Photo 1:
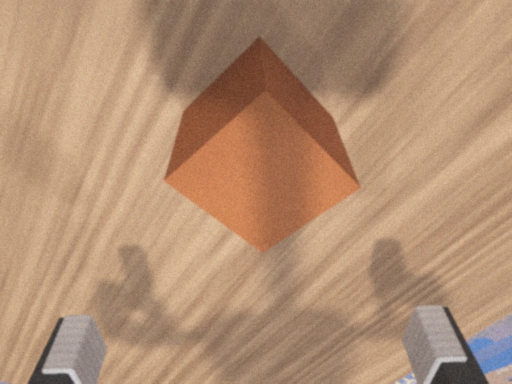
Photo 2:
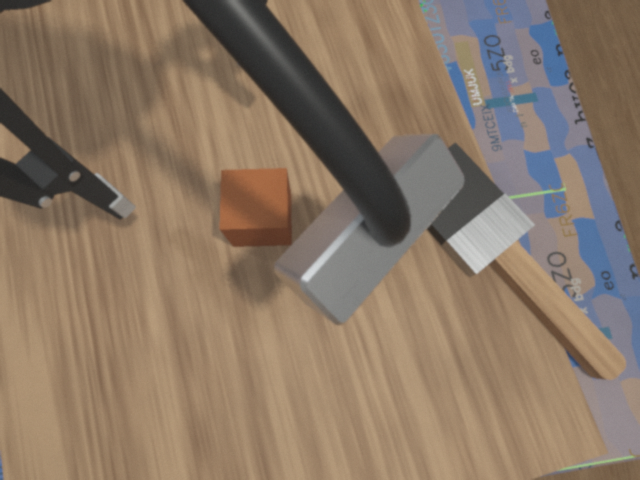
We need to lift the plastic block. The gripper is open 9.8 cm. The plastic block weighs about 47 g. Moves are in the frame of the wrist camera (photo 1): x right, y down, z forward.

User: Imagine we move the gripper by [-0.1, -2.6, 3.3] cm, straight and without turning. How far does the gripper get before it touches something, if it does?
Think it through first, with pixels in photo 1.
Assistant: Path of the gripper's tip: [254, 327] to [252, 235]
Height above the table: 4.9 cm to 0.7 cm
Nothing is in the way.
Answer: All the way
